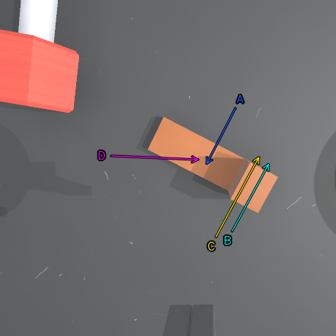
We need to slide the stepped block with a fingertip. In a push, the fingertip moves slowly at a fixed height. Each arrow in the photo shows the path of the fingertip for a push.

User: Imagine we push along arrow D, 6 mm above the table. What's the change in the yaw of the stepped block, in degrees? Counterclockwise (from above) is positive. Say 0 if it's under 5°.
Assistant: -25
